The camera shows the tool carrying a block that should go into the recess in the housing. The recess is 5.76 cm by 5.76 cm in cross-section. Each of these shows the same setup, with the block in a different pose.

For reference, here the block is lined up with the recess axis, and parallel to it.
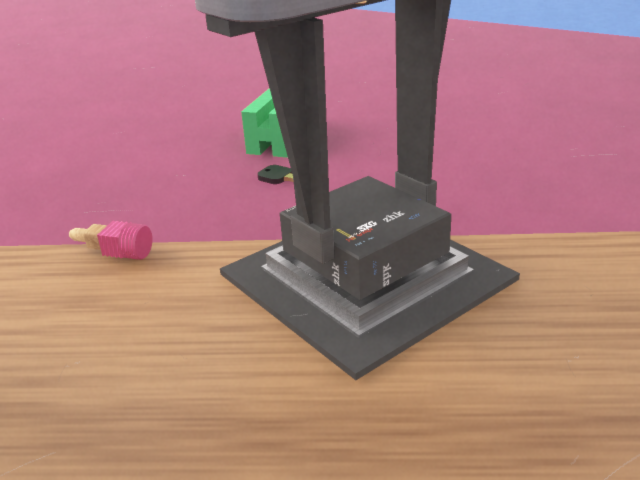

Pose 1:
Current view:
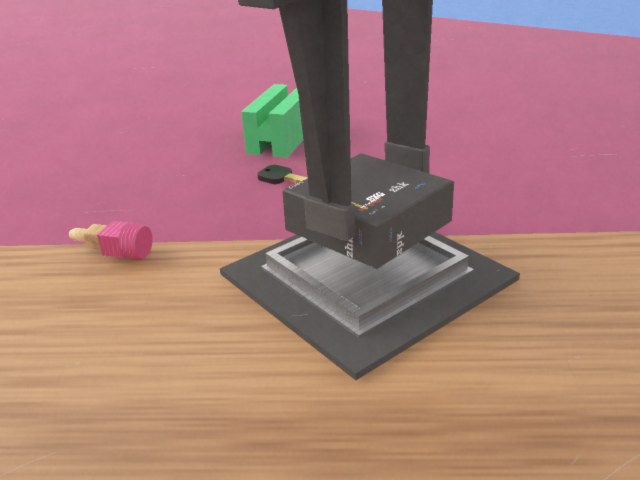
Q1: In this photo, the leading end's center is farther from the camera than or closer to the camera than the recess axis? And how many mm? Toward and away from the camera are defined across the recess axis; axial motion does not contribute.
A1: farther, 5.8 mm
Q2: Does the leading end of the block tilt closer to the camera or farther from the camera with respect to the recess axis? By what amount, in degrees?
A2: closer, 2°
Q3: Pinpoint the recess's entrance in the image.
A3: (365, 254)
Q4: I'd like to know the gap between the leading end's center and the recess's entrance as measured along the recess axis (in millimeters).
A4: 12.1 mm

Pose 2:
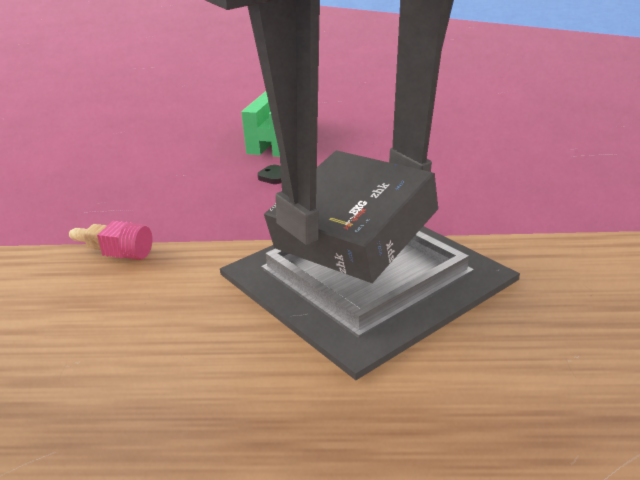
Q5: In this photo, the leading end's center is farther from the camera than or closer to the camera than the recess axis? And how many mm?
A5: farther, 1.6 mm
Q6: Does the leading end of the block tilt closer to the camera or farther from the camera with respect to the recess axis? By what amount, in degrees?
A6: farther, 8°
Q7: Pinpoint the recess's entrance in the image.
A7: (365, 254)
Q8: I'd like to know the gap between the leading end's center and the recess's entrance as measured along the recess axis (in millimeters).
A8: 12.8 mm

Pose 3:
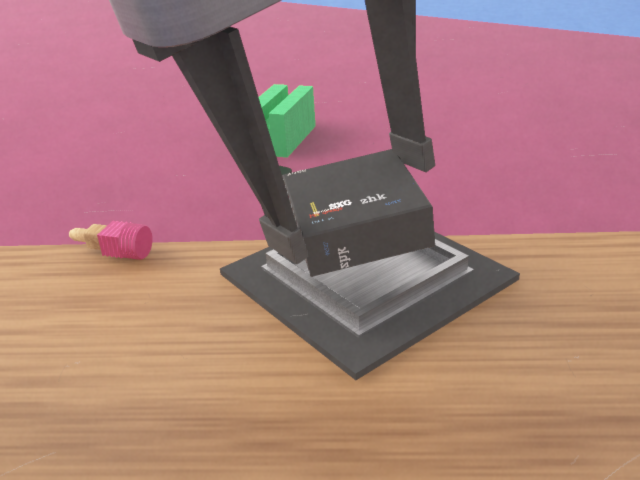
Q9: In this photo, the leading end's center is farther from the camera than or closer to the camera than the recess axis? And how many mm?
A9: farther, 0.2 mm
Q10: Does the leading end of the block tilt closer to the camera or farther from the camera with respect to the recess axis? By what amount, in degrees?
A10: farther, 5°
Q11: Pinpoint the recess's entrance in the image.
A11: (365, 254)
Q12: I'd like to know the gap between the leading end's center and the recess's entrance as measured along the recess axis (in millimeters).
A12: 14.5 mm

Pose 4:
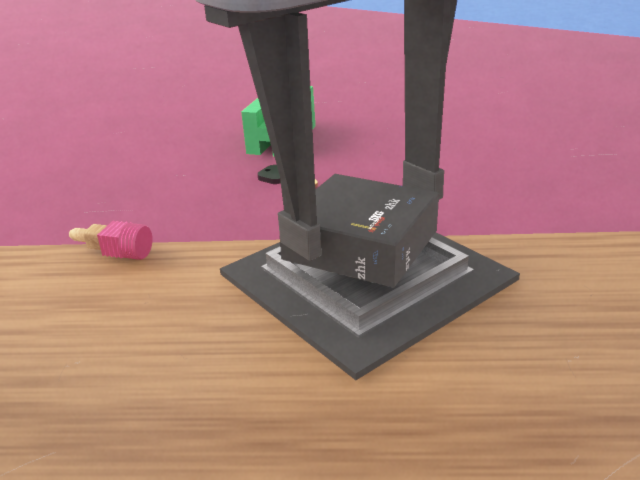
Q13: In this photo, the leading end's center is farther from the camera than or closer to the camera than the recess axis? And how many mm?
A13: farther, 2.1 mm
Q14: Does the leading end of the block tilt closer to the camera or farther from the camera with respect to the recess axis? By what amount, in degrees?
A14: closer, 2°
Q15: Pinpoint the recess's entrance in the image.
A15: (365, 254)
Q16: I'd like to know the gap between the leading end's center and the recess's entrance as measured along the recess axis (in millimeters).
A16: 3.5 mm

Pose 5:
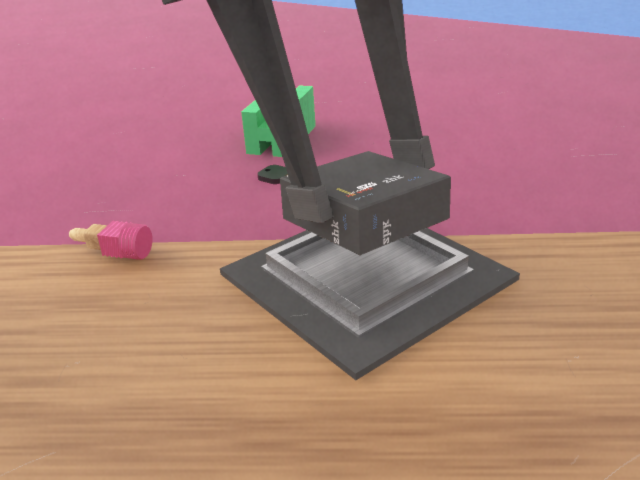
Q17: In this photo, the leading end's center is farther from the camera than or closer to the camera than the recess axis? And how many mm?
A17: farther, 7.7 mm
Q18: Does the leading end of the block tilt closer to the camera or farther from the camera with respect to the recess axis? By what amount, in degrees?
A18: closer, 6°
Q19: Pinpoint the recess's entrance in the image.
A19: (365, 254)
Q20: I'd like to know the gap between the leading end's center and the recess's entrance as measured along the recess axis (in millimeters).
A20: 14.9 mm

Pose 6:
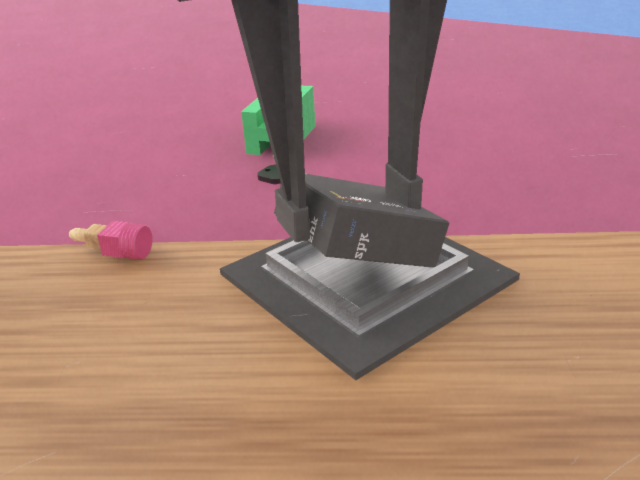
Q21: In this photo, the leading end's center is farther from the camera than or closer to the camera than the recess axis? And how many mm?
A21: closer, 9.9 mm
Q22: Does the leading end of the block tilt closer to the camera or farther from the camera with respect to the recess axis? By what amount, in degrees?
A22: closer, 17°
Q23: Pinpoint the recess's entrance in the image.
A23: (365, 254)
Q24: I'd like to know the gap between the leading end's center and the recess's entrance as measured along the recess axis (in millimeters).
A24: 13.9 mm

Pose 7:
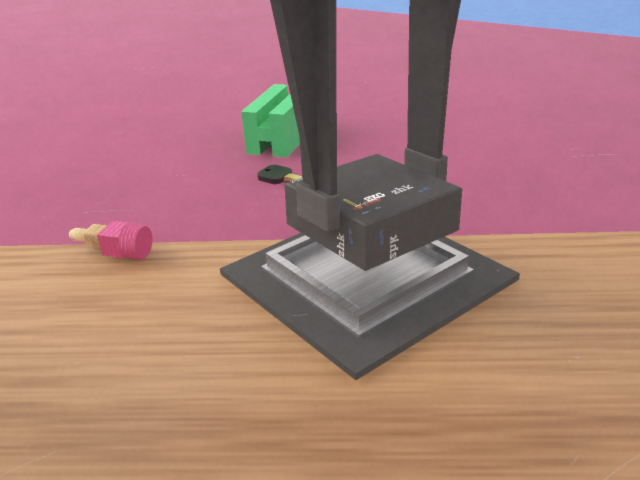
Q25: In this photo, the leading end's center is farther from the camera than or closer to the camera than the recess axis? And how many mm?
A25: closer, 3.4 mm
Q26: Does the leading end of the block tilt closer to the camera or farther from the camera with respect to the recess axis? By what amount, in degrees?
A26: closer, 3°
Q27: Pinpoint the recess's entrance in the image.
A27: (365, 254)
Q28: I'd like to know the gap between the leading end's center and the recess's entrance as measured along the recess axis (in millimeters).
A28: 16.3 mm
